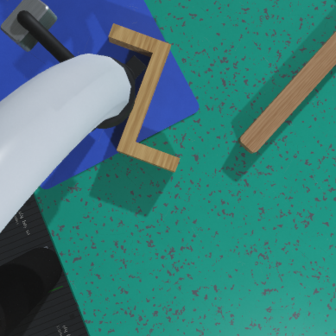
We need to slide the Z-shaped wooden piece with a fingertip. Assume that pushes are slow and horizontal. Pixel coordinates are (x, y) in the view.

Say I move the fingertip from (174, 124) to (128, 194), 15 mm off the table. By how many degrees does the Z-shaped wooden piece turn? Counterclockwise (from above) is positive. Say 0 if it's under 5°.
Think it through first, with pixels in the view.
In the view, it goes mostly down.
The center of mass is at (143, 98).
The push's line passes right of the center of mass.
Pushing down, right of the center of mass, turns it clockwise.
Answer: -24
